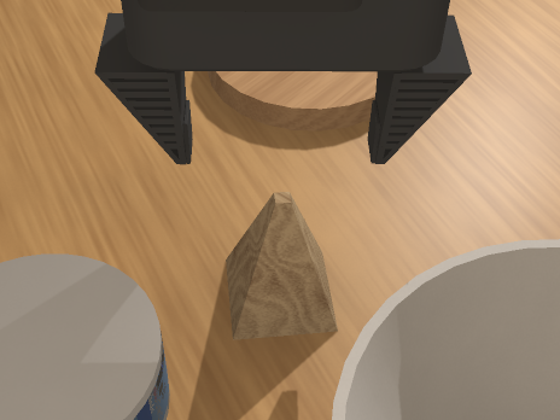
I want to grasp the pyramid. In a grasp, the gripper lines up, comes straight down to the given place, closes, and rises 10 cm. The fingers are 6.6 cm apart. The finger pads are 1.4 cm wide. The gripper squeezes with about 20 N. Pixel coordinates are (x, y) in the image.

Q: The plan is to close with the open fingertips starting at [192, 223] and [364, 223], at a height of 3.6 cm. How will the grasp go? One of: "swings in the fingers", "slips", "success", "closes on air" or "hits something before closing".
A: success
